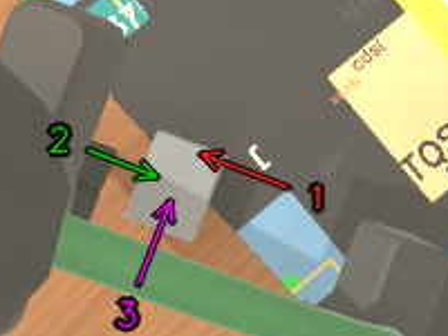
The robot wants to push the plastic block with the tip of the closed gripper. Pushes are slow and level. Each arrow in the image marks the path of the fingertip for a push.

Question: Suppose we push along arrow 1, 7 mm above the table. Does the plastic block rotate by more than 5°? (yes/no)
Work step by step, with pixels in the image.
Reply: The push goes from (288, 187) to (202, 154).
In the image, it goes mostly left.
The center of mass is at (176, 185).
The push's line passes above the center of mass.
Pushing left, above the center of mass, turns it counterclockwise.
Answer: yes
